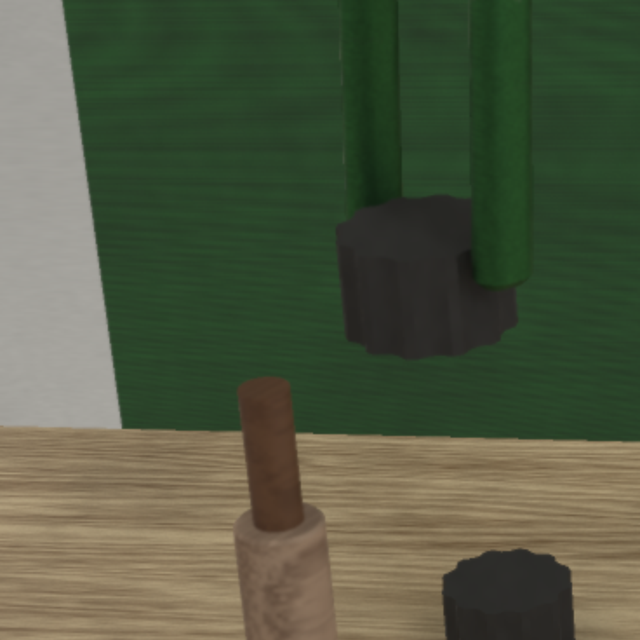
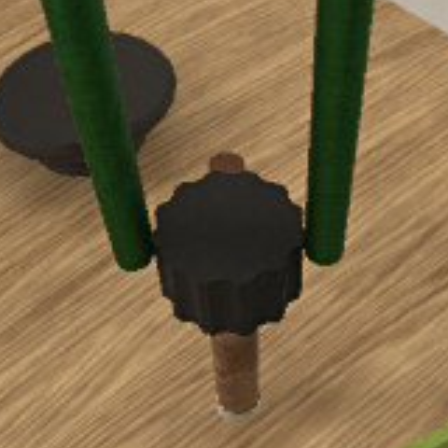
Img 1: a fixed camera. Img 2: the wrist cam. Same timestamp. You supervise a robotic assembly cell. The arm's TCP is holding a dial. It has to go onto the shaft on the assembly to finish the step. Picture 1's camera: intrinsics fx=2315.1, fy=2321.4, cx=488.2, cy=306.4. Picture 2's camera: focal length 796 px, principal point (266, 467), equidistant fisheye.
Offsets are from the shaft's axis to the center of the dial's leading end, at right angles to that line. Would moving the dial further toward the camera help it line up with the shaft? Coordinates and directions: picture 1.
Yes

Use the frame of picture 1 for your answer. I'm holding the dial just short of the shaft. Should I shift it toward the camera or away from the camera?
I should shift it toward the camera.

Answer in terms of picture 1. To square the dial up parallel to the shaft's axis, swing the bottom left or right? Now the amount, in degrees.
0 degrees

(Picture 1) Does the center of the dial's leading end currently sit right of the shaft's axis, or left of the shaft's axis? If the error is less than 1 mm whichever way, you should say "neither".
Right

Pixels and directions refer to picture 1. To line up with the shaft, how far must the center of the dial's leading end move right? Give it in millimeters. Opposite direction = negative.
-26.9

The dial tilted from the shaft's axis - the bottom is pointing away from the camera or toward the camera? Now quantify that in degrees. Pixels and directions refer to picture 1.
Away, 1 degree
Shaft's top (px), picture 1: (263, 387)
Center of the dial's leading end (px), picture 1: (431, 322)
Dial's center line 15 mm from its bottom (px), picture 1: (423, 235)
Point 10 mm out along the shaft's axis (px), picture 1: (256, 327)
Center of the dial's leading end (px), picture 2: (231, 278)
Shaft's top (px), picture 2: (226, 164)
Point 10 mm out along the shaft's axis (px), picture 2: (225, 131)
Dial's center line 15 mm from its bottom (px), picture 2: (228, 228)
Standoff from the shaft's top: 0.4 mm
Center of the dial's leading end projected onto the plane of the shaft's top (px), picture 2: (231, 279)
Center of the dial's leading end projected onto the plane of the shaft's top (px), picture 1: (431, 324)
